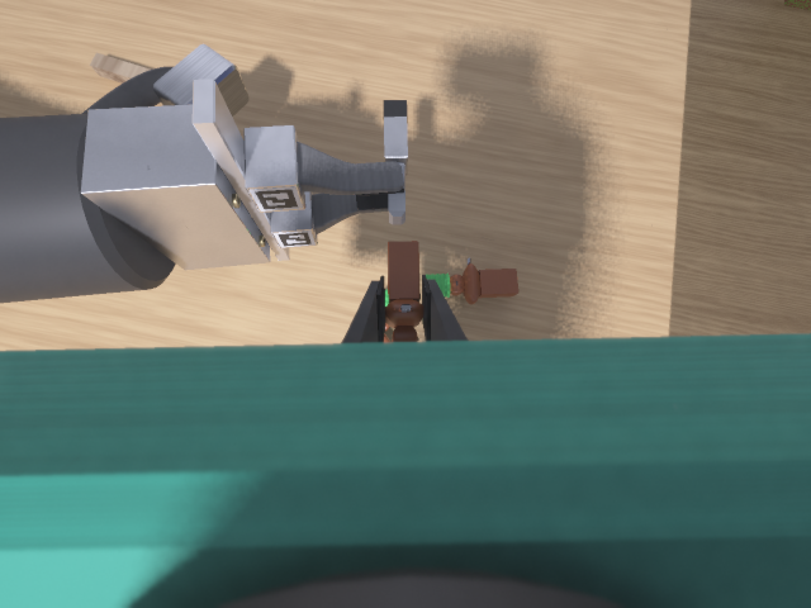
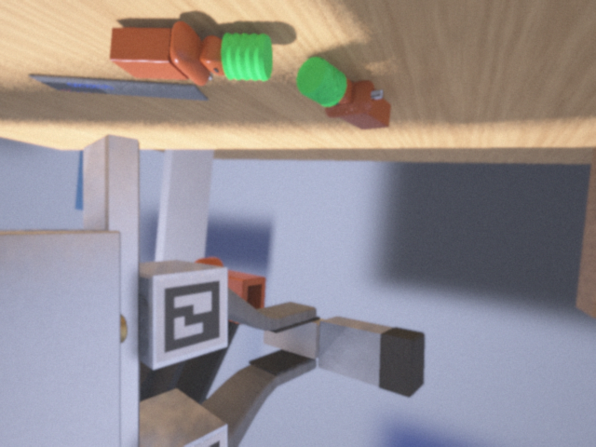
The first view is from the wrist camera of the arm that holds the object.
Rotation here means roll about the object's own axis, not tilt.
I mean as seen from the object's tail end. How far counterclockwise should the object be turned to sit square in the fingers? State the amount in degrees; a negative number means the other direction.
3

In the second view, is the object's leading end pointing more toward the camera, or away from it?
toward
